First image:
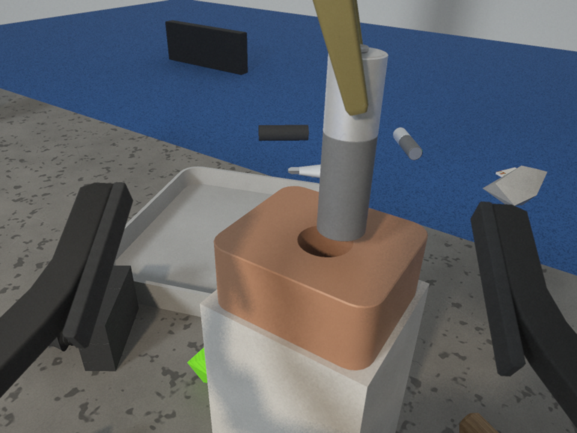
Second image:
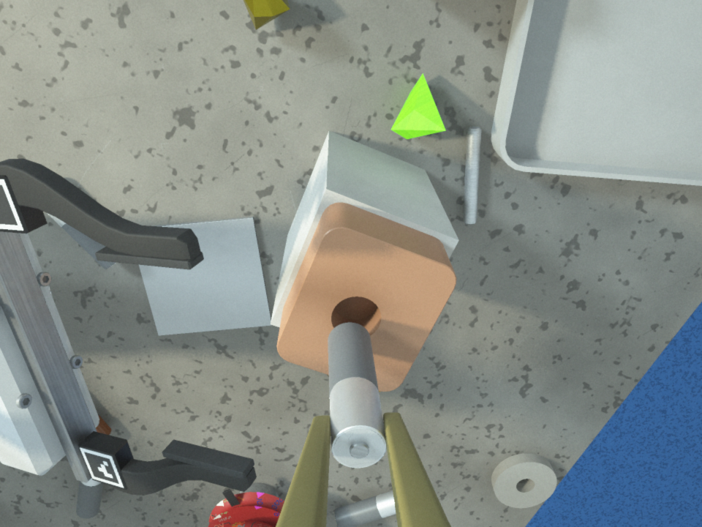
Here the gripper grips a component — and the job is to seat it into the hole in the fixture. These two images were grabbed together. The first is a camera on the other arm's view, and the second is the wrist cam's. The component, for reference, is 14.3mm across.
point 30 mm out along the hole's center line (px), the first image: (332, 149)
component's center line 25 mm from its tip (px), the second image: (353, 387)
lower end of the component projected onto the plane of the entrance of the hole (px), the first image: (339, 247)
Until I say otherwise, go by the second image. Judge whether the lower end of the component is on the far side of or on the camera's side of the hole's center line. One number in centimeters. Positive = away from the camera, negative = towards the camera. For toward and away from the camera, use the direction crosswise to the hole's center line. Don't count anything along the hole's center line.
0.4
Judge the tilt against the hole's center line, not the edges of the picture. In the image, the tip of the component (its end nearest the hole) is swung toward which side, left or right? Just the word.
left
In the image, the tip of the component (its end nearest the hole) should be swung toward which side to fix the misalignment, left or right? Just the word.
right
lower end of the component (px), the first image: (340, 229)
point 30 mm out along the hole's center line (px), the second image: (359, 371)
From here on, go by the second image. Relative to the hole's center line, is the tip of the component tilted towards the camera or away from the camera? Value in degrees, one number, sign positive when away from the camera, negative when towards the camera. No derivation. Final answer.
0
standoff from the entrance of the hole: 0.6 cm
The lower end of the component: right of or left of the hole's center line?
left
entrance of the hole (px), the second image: (356, 318)
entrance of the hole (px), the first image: (325, 240)
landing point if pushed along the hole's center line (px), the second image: (348, 329)
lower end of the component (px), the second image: (349, 340)
